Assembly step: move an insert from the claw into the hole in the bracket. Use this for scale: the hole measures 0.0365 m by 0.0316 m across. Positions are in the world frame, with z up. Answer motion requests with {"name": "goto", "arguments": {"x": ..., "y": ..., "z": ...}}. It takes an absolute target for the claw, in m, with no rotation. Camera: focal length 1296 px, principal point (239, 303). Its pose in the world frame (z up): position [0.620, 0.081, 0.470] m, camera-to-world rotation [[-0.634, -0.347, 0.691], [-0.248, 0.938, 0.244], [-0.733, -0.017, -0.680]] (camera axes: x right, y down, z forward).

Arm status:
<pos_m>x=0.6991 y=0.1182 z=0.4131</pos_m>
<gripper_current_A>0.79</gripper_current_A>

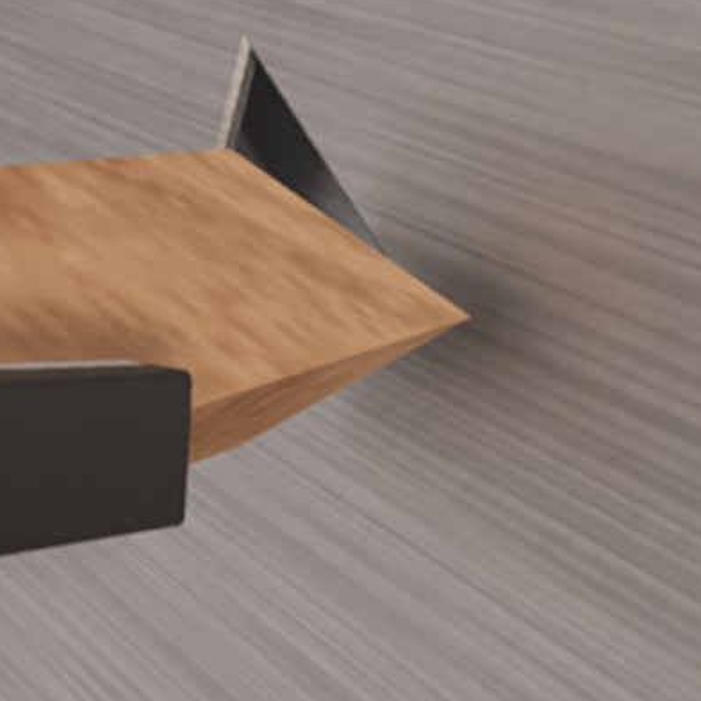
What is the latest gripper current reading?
0.79 A

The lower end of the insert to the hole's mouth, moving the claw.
{"name": "goto", "arguments": {"x": 0.7224, "y": 0.1125, "z": 0.4021}}

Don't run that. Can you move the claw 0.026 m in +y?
{"name": "goto", "arguments": {"x": 0.6991, "y": 0.1442, "z": 0.4131}}
